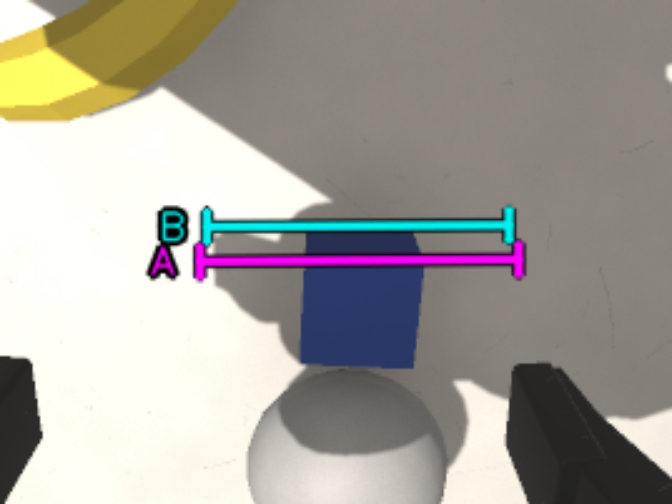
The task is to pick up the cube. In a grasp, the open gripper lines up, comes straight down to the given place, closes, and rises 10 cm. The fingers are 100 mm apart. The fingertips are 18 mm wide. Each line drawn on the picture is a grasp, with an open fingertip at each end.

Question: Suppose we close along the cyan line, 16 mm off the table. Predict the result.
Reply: It's held firmly, and lifts cleanly.
